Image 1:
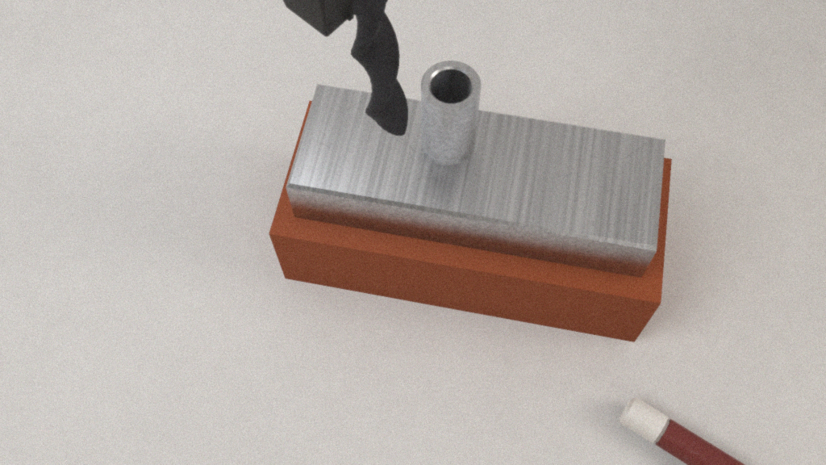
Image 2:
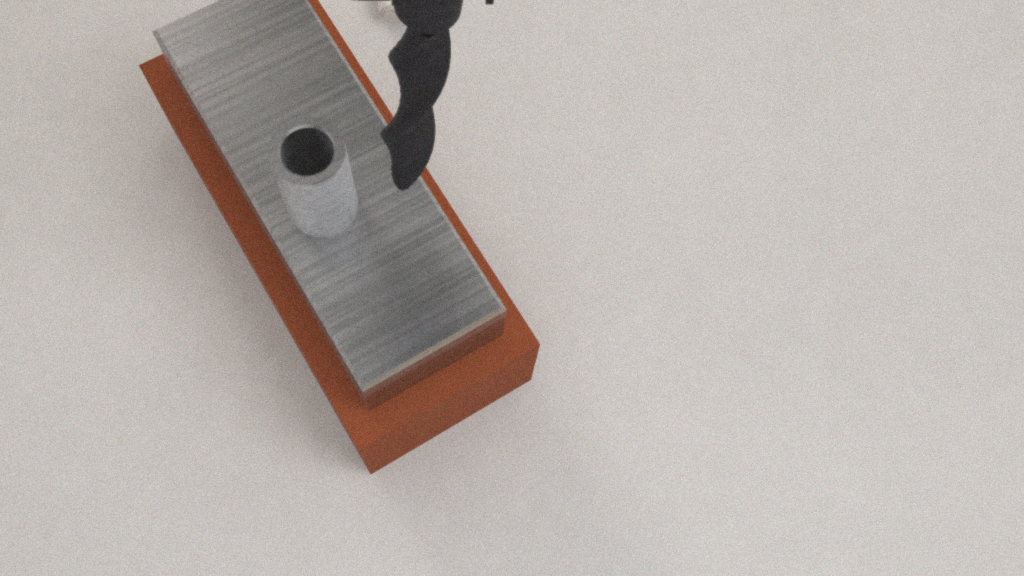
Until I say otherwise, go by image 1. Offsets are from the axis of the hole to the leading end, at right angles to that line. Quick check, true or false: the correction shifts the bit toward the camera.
False
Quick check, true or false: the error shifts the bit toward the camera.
True
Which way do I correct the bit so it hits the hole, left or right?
right
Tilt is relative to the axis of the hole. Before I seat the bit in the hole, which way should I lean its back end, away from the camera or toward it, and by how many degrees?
Away from the camera, by 6 degrees.
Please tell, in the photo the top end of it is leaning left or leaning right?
left
